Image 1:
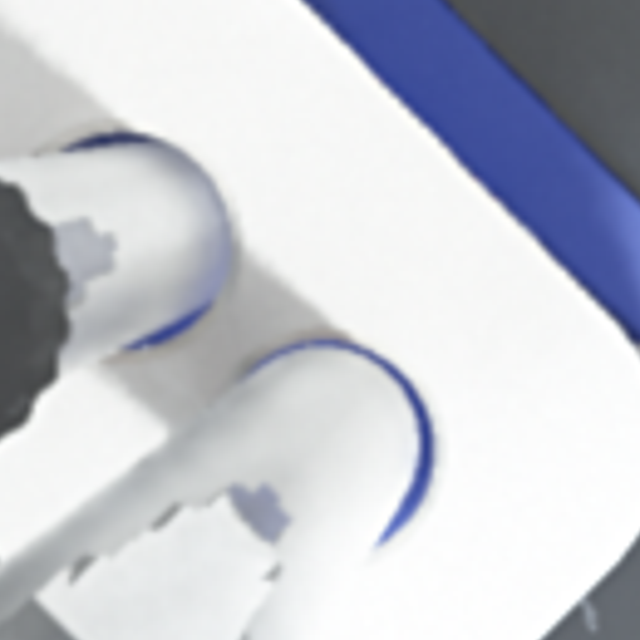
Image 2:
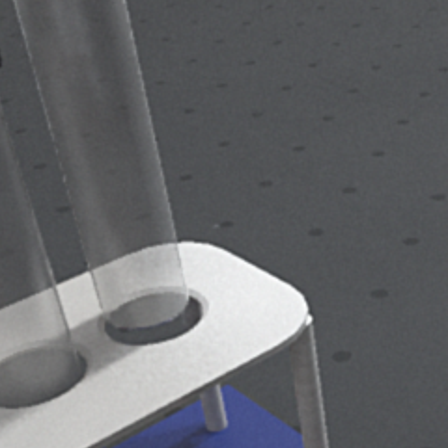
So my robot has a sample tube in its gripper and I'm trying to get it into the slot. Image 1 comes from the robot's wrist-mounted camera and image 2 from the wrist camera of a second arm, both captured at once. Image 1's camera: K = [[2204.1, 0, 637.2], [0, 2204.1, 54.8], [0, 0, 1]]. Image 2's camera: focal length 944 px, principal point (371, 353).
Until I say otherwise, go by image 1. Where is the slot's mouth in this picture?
(324, 452)
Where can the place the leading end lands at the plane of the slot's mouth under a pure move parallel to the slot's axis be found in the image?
(325, 439)
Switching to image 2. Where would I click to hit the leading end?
(146, 308)
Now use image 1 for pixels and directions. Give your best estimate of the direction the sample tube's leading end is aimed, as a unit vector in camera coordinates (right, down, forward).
[0.01, 0.01, 1.00]
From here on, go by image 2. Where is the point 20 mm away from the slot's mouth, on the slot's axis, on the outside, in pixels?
(130, 221)
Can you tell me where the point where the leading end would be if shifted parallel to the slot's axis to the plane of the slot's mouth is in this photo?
(148, 314)
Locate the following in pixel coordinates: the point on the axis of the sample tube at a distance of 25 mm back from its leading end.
(116, 188)
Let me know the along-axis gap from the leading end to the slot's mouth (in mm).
1
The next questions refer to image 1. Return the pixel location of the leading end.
(322, 441)
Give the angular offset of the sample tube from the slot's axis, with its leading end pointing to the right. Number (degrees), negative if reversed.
0
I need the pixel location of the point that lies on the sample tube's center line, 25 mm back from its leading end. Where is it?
(271, 498)
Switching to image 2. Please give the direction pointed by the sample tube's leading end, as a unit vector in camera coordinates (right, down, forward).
[0.07, 0.82, 0.57]
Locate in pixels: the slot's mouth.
(153, 314)
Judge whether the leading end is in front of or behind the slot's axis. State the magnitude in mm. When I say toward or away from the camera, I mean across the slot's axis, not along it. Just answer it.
0 mm
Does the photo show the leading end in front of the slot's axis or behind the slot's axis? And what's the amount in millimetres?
0 mm
